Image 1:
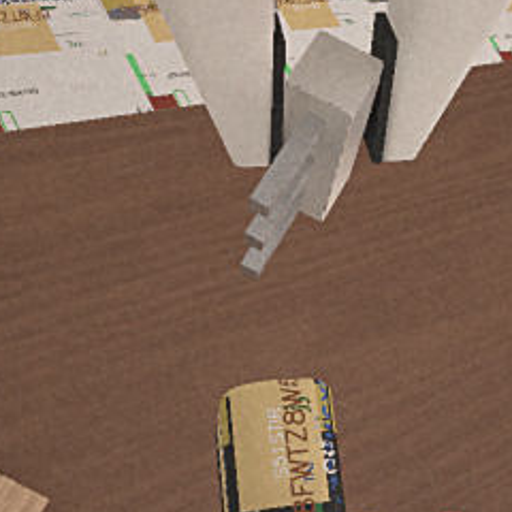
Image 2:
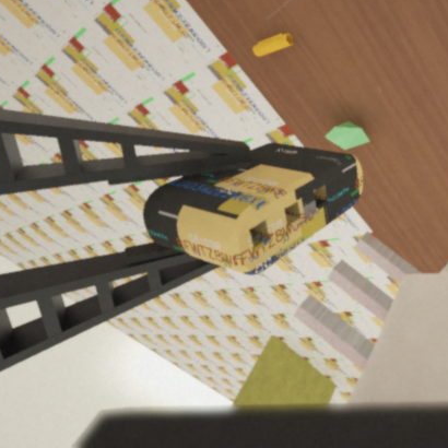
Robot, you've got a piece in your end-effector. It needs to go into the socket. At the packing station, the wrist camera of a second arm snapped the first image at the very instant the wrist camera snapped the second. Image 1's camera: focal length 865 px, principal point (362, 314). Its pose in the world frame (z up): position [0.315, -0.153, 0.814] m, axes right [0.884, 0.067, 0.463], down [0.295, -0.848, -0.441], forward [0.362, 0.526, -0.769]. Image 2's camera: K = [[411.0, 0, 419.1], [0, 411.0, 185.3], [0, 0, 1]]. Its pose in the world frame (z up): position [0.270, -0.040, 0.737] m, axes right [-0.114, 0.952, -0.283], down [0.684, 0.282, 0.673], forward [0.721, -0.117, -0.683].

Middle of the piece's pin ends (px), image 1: (253, 242)
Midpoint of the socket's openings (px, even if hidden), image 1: (261, 404)
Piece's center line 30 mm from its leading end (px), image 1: (327, 123)
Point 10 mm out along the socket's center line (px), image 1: (256, 352)
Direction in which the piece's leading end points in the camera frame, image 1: [-0.42, 0.80, -0.44]
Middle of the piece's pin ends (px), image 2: (334, 268)
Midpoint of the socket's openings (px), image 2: (294, 214)
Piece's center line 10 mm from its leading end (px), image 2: (370, 296)
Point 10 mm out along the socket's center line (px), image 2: (323, 221)
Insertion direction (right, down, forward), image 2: [-0.89, -0.16, 0.42]
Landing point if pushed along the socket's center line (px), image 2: (249, 242)
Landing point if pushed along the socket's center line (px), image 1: (268, 384)

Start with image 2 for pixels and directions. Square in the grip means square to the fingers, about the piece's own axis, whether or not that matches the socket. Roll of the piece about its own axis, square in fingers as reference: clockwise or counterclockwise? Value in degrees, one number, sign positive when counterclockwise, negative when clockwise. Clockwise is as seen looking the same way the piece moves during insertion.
+2

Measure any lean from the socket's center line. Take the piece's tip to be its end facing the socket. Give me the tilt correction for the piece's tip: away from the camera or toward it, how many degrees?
Away from the camera, 27°

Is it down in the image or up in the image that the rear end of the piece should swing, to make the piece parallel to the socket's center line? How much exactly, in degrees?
Up, 22°

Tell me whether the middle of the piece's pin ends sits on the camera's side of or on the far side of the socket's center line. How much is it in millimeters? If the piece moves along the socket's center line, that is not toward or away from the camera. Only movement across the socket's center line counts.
Camera's side, 13 mm

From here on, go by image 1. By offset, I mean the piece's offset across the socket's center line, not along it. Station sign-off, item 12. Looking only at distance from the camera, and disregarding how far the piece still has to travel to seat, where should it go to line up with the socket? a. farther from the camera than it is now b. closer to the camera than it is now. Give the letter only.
a

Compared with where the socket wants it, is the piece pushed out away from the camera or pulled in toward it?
Pulled in
